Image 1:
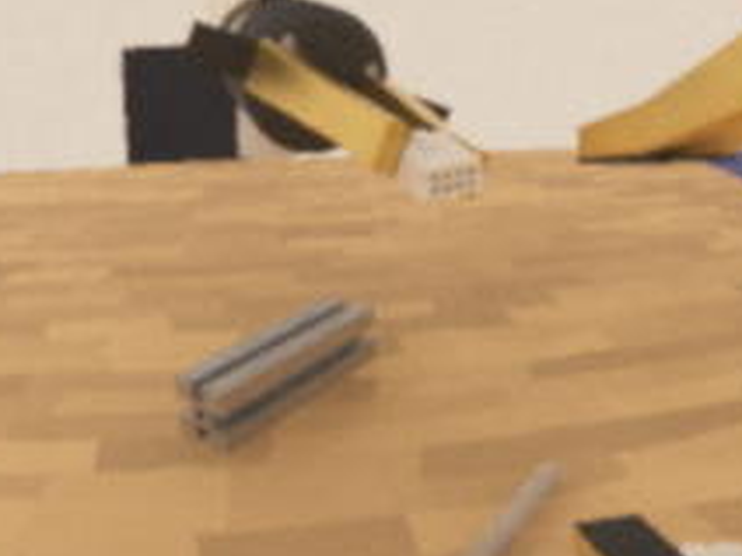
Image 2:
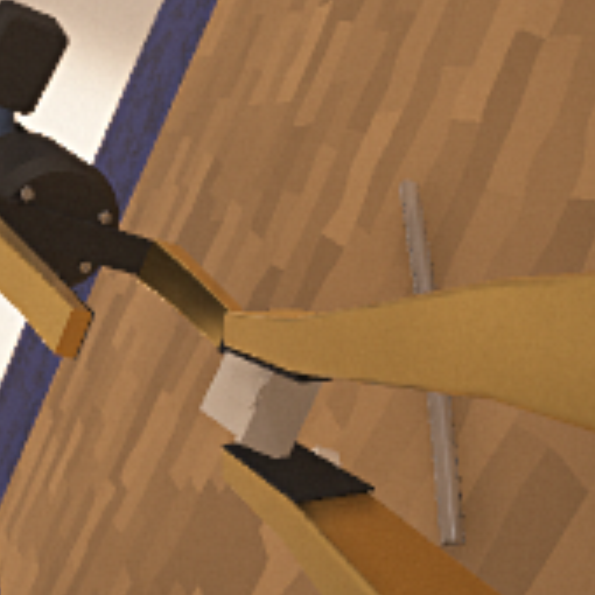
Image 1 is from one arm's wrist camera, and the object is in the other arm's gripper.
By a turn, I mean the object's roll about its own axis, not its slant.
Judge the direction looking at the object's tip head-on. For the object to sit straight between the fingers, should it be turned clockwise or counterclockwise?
Clockwise
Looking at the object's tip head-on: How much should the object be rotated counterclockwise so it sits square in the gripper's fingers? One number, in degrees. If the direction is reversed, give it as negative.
-26
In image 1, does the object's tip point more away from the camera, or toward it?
Toward
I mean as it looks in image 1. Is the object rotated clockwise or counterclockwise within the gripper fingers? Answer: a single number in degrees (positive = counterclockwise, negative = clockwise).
26
